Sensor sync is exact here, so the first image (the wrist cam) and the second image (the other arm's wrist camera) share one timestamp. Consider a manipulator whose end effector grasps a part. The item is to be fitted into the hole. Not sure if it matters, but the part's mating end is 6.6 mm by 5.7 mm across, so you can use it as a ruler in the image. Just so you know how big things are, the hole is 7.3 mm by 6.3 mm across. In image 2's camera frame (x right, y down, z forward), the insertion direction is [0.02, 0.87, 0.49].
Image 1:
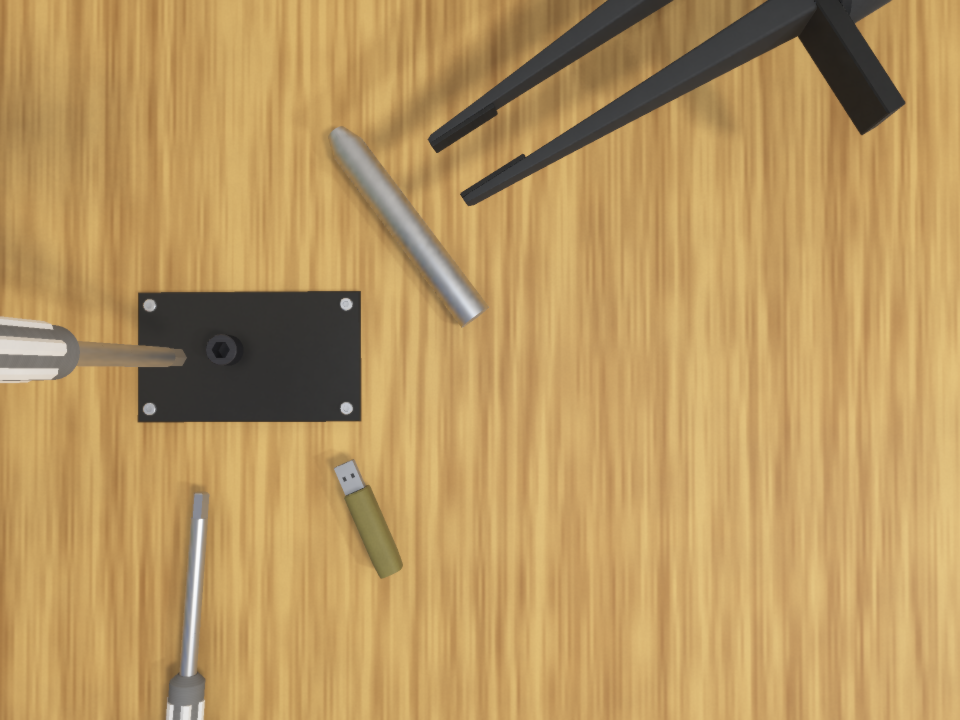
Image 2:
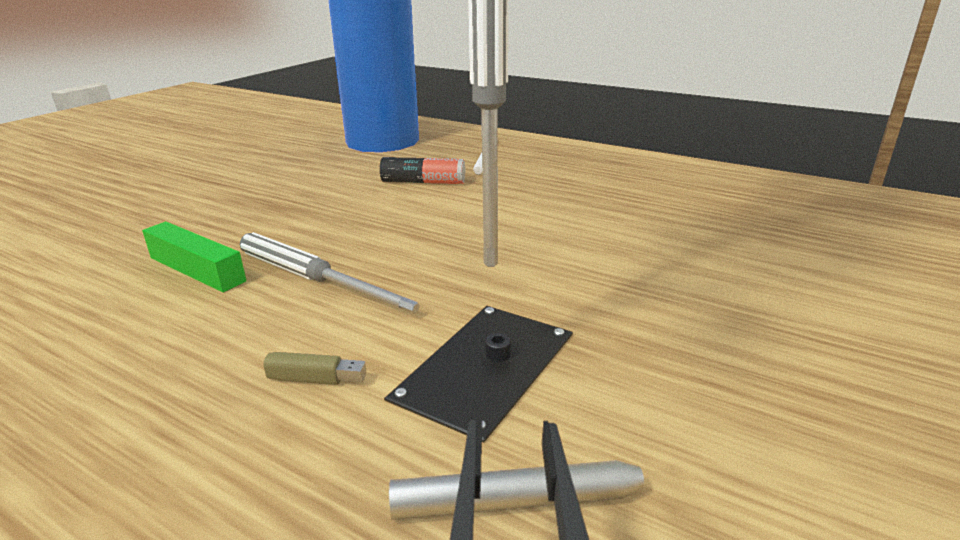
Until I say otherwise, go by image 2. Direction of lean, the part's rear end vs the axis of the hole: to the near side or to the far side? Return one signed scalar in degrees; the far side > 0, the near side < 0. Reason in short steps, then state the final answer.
If it were straight, the part would be seen about 62° from end-on
It's seen about 62° from end-on
Its rear end leans 62 - 62 = 0°
=> 0
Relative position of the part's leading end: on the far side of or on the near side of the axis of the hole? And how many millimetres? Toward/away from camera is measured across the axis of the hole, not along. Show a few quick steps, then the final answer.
Image 2: tip at (490, 264), hole at (498, 339)
Image 1: tip at (177, 357), hole at (220, 349)
Let g be the gap along the axis, d the offset away from image 2's camera, and s the offset to the right in image 2
s ≈ -3.2 mm
In image 2 it looks 34.6 mm out along the axis: 0.82 g + 0.58 d = 34.6
In image 1 it looks 3.8 mm across the axis (down is positive): 0.57 d - 0.82 s = 3.8
Solving: g = 40.7 mm, d = 2.1 mm
=> 2.1 mm to the far side
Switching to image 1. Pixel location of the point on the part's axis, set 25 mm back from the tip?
(144, 356)
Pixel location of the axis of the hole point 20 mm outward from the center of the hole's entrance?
(201, 348)
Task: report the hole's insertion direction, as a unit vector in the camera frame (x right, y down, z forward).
[0.02, 0.02, 1.00]
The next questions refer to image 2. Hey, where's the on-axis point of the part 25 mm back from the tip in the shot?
(490, 214)
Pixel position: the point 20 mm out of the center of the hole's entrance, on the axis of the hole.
(498, 305)
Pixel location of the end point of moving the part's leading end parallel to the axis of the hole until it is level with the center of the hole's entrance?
(491, 337)
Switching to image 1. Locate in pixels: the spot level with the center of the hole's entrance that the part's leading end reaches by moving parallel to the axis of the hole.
(220, 359)
